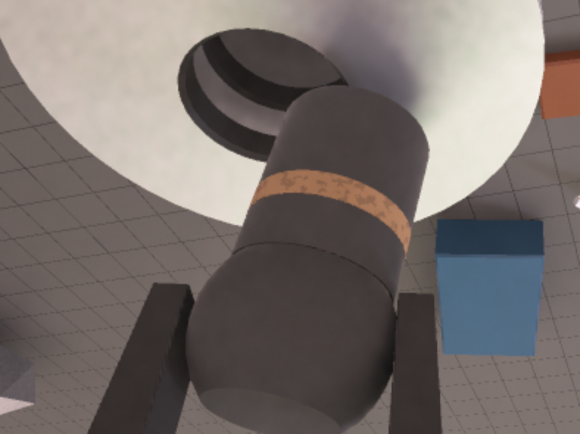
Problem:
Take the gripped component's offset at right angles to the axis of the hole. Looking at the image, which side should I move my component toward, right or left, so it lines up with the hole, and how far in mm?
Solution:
Left, 16.4 mm
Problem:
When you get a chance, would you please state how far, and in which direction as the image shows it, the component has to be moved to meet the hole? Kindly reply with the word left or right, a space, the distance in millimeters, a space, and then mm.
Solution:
left 16.4 mm
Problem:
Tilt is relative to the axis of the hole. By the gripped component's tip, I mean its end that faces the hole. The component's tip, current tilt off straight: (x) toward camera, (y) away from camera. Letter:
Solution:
x
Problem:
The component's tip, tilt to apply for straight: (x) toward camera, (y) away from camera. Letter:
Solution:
y
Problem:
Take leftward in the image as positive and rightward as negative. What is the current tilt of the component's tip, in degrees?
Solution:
-5°
